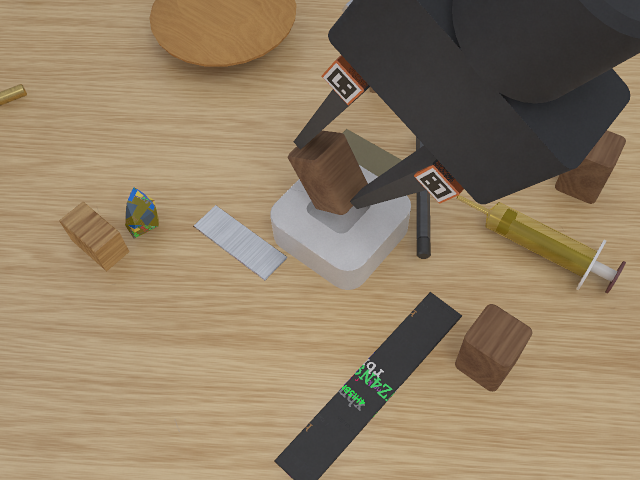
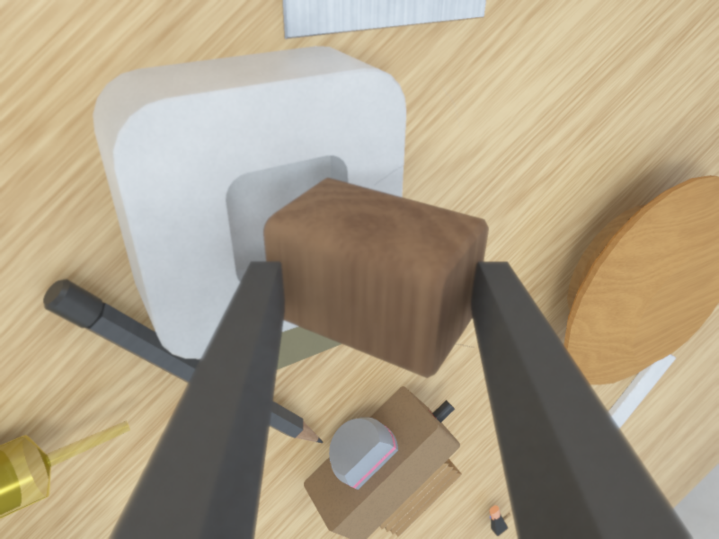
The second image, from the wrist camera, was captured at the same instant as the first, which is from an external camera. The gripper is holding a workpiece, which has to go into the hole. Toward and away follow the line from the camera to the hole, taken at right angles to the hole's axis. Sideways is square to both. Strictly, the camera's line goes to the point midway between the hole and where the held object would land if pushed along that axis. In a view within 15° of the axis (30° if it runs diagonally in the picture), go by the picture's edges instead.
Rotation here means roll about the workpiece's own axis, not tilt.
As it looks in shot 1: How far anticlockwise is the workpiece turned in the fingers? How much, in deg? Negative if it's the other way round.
-1

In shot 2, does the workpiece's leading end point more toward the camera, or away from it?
away

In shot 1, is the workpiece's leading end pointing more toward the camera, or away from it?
away
